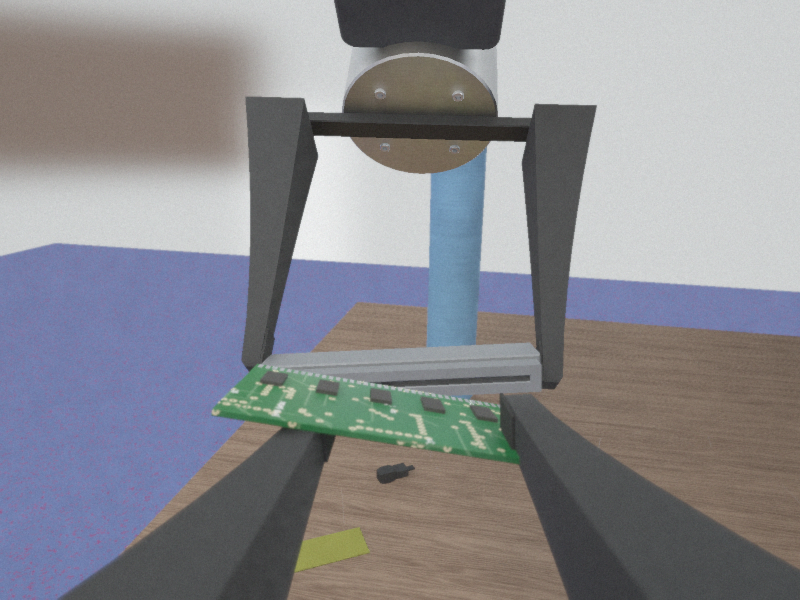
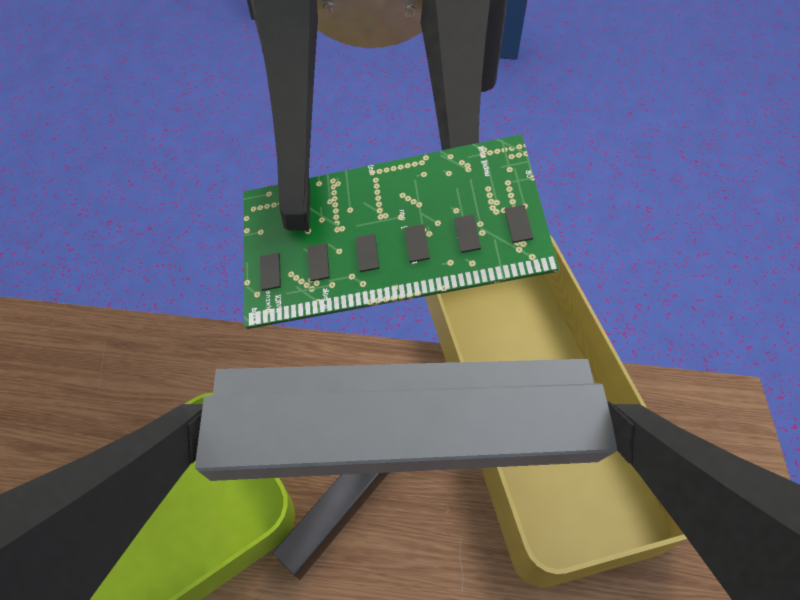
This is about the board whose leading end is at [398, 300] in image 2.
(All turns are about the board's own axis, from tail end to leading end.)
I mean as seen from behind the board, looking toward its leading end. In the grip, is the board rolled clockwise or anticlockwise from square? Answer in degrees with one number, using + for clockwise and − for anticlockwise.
13

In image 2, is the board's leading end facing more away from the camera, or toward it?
toward

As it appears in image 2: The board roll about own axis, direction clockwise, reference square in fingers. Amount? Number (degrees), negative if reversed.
-13
